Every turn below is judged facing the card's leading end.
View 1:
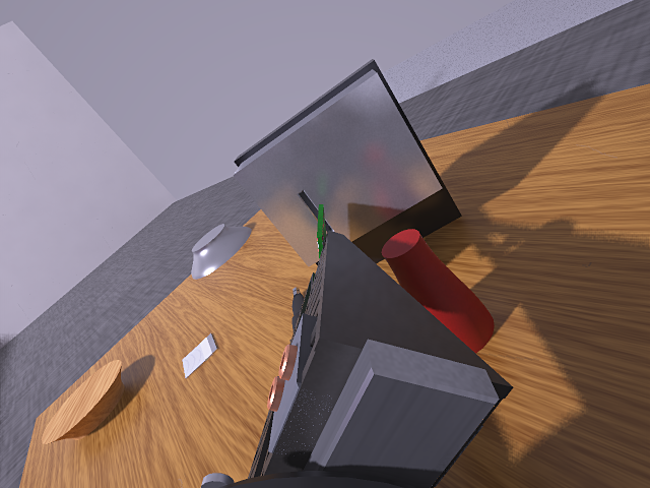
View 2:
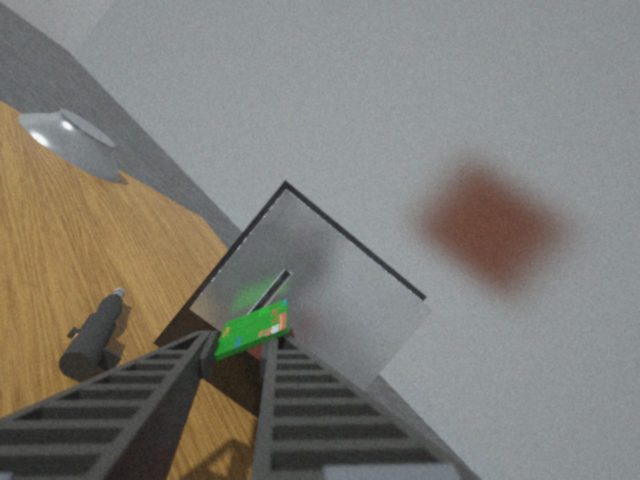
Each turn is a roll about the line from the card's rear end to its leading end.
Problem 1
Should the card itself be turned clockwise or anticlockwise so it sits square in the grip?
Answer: anticlockwise
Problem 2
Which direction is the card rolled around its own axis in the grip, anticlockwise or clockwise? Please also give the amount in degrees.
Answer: 23 deg clockwise
